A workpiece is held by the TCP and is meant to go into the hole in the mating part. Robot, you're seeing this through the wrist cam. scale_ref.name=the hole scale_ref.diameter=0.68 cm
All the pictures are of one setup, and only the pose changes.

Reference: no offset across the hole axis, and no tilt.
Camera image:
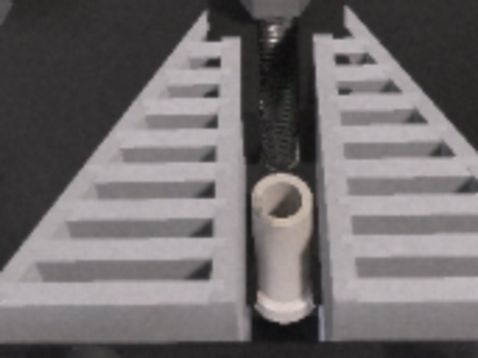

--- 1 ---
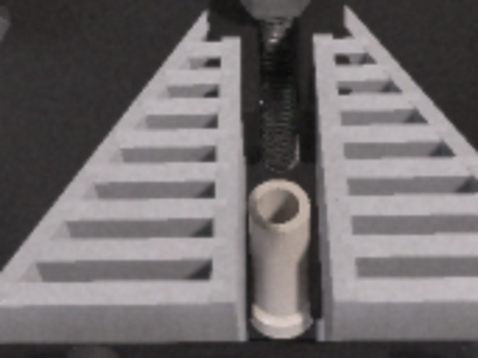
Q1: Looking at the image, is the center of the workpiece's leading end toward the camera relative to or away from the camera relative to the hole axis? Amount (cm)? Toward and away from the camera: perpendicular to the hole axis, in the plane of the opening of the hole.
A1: away, 0.11 cm
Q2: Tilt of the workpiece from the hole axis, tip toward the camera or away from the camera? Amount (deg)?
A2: away, 3°
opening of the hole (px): [278, 205]
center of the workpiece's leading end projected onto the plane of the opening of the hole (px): [281, 199]

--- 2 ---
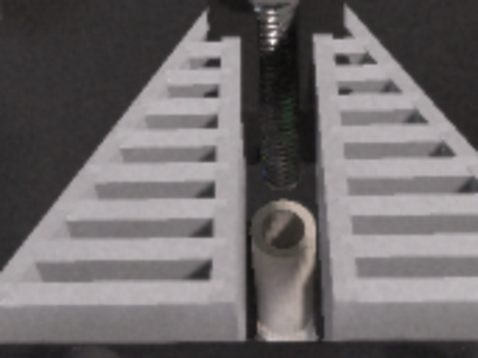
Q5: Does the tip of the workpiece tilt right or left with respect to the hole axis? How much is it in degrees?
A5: right, 1°
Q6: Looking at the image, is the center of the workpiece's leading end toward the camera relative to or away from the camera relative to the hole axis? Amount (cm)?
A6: away, 0.39 cm
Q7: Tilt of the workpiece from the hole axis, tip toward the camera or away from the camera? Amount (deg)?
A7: toward, 8°
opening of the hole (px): [283, 228]
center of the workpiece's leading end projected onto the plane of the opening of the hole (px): [283, 206]

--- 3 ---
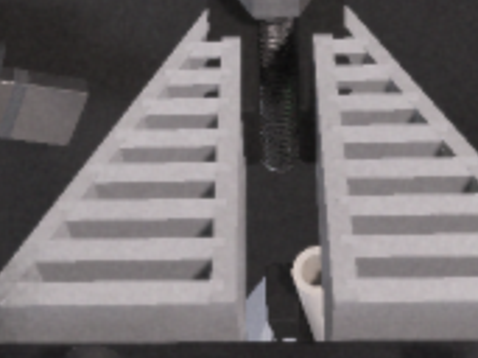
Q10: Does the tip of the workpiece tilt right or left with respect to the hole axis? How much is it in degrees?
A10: left, 9°
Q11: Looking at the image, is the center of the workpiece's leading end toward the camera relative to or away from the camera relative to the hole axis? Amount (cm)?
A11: toward, 0.32 cm
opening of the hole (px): [318, 270]
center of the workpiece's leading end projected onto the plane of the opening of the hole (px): [320, 286]

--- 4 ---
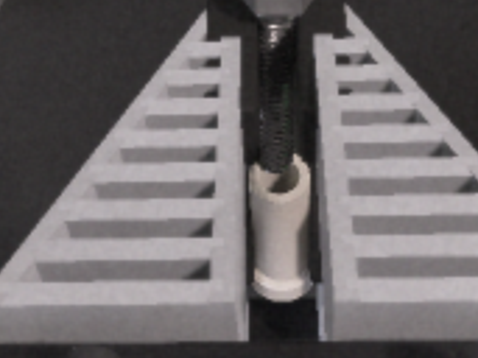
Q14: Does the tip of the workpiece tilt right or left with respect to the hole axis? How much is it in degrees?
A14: left, 2°
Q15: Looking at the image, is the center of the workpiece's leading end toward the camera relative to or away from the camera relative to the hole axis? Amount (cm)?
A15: toward, 0.33 cm
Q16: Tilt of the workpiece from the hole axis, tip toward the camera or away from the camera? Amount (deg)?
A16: toward, 1°
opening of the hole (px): [279, 175]
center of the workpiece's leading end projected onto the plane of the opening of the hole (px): [275, 193]

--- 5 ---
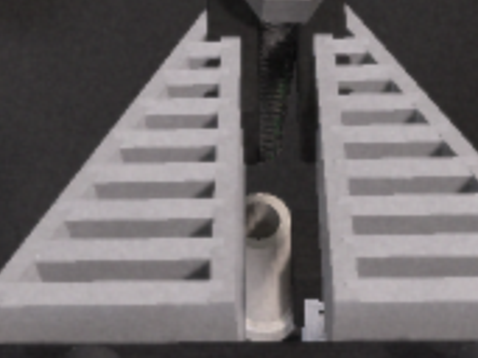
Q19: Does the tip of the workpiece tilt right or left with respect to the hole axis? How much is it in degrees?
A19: left, 6°
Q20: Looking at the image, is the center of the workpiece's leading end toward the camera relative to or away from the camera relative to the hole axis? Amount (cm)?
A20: away, 0.55 cm
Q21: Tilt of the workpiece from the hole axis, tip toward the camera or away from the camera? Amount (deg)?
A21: away, 3°
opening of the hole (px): [259, 220]
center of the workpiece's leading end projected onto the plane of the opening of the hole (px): [263, 190]
